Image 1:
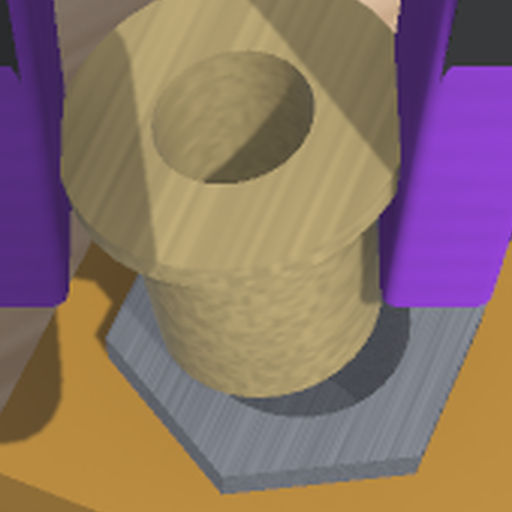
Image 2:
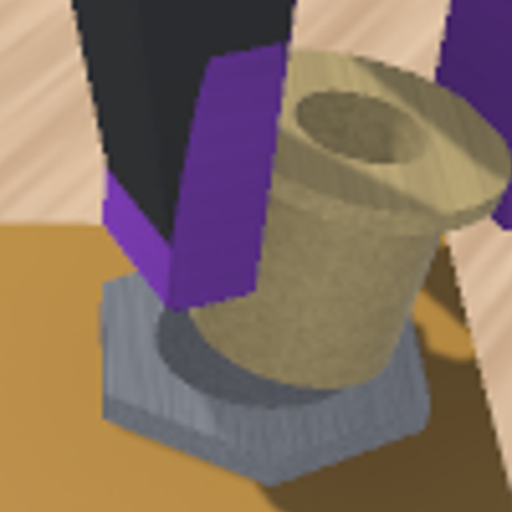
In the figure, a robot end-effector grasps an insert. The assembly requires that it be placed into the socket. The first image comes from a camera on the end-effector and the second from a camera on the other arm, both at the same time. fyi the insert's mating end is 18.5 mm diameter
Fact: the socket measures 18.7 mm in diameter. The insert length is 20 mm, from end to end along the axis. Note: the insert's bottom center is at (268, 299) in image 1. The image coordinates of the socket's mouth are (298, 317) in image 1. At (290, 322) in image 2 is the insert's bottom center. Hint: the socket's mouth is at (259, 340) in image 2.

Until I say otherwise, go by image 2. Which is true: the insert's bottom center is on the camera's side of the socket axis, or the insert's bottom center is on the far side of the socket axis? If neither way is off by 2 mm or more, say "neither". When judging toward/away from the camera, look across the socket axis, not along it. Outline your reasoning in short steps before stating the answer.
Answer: Image 2: bottom at (290, 322), socket at (259, 340)
Image 1: bottom at (268, 299), socket at (298, 317)
Let g be the gap along the axis, d the offset away from image 2's camera, and s the offset to the right in image 2
s ≈ 2.4 mm
In image 2 it looks 1.9 mm out along the axis: 0.79 g + 0.62 d - 0.01 s = 1.9
In image 1 it looks 1.2 mm out along the axis: 0.56 g - 0.74 d + 0.37 s = 1.2
Solving: g = 1.7 mm, d = 0.9 mm
So: neither

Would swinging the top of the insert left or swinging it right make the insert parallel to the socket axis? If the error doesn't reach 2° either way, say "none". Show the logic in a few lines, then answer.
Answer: Bottom at (290, 322)
20 mm back along its center line: (360, 129)
If it were straight, that would be at (321, 130)
The difference has a component of 39.3 px right
At about 12.5 px/mm, that's 39.3 / 12.5 = 3.1 mm
Its top leans asin(3.1 / 20) = 9° that way, so its bottom points left
So: Left

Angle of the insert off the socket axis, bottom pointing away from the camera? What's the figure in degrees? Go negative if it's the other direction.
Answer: -4

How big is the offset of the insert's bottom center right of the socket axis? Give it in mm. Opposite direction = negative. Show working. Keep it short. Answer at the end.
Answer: Bottom at (290, 322), socket at (259, 340)
Gap along the axis ≈ 1.7 mm
Pushed straight in, it lands at (288, 337)
Its miss has a component of 27.6 px right
Scale that way ≈ 11.41 px/mm
Offset = 27.6 / 11.41 = 2.4 mm
So: 2.4
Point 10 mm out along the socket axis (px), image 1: (306, 240)
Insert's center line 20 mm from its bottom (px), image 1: (232, 119)
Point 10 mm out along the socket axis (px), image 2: (273, 249)
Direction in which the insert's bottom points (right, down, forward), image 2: [-0.14, 0.75, 0.65]
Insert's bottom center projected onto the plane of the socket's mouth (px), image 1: (267, 311)

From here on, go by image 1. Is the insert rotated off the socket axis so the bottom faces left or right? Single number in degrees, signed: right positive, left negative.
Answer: 10
